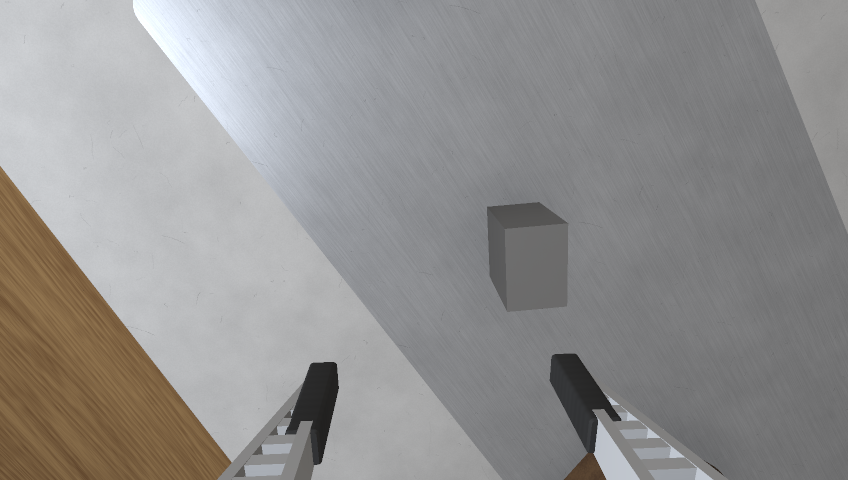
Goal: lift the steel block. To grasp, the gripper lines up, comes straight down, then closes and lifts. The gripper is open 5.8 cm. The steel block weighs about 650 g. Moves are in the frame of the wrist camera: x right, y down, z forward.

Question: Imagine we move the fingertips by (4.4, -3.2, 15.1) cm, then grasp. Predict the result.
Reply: It's held firmly, and lifts cleanly.

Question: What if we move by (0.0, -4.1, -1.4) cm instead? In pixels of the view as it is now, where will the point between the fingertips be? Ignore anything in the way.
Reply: (447, 217)

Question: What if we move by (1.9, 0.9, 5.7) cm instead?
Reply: (486, 353)

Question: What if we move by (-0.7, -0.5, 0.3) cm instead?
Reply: (419, 352)

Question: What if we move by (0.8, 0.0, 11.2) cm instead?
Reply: (451, 308)

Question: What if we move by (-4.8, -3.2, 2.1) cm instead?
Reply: (290, 253)

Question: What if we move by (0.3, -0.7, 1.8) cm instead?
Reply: (451, 332)

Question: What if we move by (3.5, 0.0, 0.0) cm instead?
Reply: (573, 371)

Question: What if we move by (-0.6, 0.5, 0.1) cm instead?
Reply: (423, 388)
